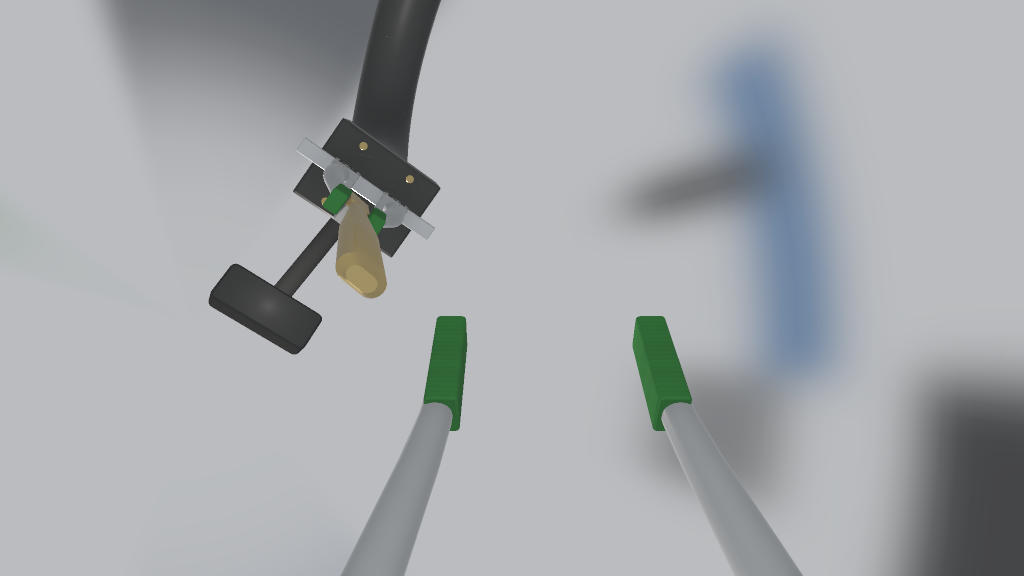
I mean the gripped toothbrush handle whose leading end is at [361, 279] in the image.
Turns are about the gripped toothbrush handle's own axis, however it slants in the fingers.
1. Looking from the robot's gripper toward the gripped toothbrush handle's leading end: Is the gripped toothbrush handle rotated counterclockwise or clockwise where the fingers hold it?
counterclockwise
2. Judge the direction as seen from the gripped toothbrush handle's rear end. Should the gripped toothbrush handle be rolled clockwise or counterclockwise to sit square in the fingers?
clockwise
